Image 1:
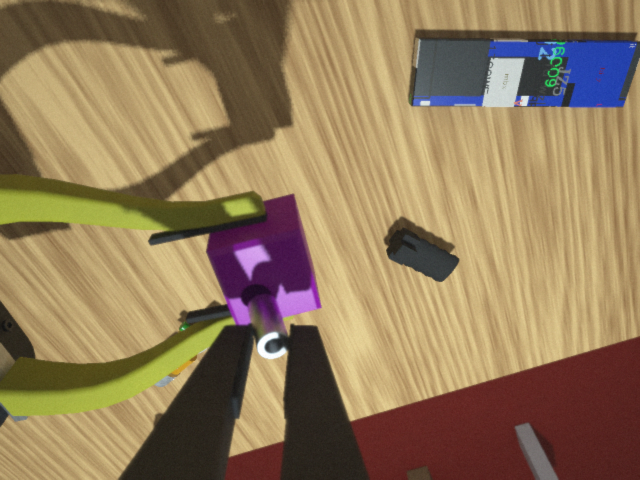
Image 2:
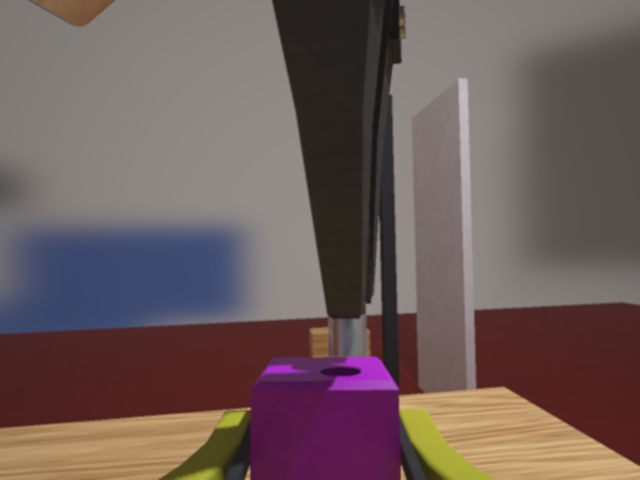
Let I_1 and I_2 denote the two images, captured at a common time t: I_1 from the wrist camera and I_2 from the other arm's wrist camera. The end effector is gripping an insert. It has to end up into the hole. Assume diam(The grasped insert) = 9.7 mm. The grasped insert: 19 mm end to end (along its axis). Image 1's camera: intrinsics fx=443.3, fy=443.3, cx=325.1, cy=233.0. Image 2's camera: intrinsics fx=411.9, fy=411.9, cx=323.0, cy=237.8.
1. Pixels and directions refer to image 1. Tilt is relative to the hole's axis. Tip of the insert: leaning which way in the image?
Left
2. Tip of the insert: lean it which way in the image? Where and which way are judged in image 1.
Right
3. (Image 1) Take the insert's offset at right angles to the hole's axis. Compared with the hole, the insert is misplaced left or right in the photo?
Right
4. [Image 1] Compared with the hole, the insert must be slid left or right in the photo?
Left
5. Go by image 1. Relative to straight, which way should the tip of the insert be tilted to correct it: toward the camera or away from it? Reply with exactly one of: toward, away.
toward
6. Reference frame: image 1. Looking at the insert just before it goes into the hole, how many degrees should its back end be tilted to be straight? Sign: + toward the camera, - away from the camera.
-3°
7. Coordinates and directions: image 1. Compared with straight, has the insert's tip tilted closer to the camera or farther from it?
Farther from the camera.
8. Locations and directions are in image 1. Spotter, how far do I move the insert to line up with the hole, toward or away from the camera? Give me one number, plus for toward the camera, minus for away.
+1.5 mm
